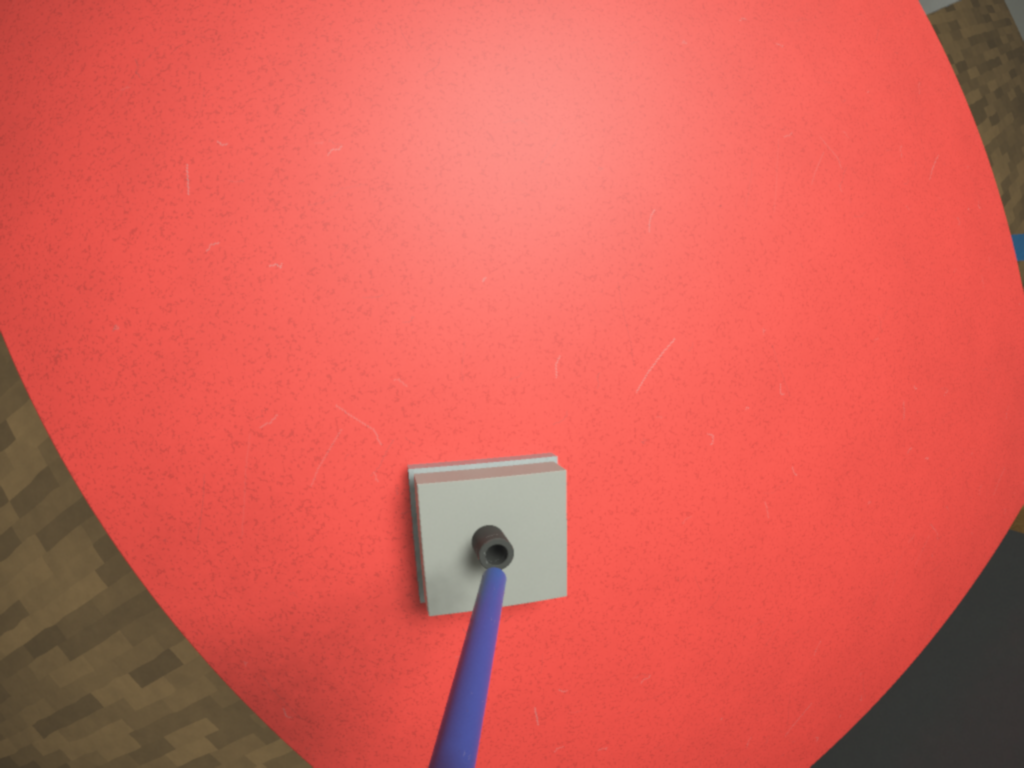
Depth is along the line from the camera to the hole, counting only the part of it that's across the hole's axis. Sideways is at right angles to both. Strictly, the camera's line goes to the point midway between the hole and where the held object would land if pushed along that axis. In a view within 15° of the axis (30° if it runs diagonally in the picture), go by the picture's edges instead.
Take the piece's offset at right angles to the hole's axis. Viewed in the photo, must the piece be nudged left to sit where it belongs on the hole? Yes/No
No

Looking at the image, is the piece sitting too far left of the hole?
Yes

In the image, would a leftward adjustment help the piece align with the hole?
No

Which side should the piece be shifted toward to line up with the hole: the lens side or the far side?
the far side

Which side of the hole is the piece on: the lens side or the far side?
the lens side

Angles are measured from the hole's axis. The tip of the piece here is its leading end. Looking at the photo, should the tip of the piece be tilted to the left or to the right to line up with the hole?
To the left.

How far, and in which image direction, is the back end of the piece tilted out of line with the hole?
15° to the left

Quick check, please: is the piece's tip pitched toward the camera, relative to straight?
No

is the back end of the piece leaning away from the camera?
no
